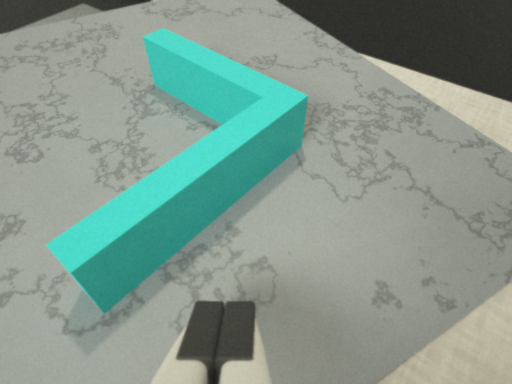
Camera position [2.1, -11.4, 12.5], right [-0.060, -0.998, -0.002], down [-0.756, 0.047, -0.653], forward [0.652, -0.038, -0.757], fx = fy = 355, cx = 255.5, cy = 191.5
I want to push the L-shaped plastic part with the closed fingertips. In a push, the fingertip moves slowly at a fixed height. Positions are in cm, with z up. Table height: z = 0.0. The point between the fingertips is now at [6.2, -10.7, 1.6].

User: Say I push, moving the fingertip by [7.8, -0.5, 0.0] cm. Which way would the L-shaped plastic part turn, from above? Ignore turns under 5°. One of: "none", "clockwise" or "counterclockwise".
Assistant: none
